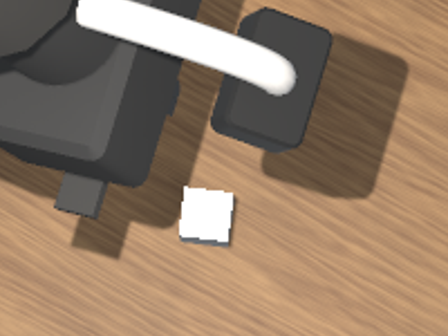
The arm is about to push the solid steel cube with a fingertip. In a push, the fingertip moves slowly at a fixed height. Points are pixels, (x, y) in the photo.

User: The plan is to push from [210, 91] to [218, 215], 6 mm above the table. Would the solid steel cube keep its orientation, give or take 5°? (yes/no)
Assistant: no
